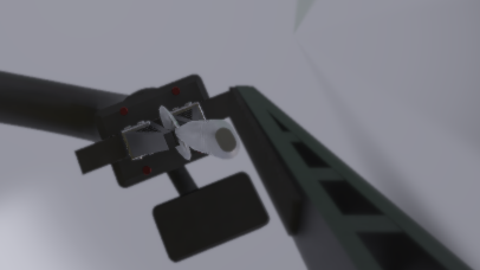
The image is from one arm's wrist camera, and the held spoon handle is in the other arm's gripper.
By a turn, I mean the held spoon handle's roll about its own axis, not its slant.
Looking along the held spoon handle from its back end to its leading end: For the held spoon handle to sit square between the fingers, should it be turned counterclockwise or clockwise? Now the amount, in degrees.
counterclockwise, 6 degrees
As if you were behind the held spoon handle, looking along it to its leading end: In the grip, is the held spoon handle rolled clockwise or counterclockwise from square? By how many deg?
clockwise, 6 degrees
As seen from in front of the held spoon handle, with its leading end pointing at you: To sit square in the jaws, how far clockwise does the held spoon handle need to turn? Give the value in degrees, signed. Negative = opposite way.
6
